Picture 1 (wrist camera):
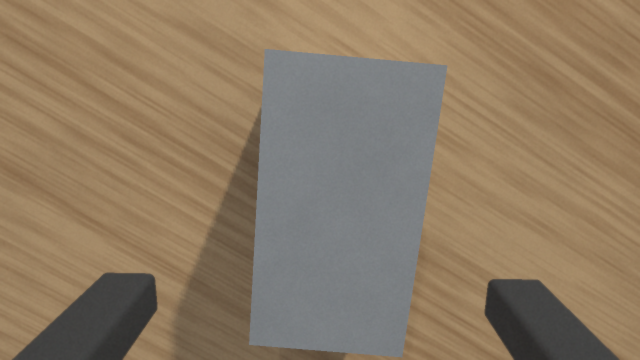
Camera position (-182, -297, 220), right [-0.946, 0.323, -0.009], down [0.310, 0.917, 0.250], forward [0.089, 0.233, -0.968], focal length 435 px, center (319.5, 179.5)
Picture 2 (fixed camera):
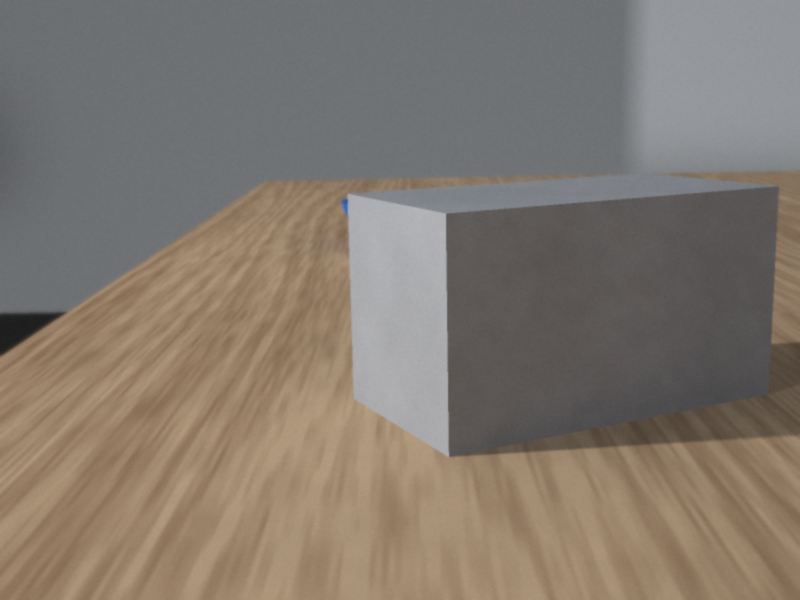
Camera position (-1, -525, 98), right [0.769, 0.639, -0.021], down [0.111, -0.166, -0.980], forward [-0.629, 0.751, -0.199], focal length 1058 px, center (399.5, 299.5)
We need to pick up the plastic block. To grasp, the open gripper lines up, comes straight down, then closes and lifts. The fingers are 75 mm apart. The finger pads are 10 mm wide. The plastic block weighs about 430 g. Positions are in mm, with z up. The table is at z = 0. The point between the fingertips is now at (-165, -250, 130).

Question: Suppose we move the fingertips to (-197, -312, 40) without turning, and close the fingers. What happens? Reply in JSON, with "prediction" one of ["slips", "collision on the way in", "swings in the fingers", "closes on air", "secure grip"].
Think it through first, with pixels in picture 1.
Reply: Open fingertips: (252, 16) and (445, 19)
Their height above the table: 40 mm
Way in: clear.
Between the pads: nothing. They close 8 mm to the side of it.
Answer: {"prediction": "closes on air"}
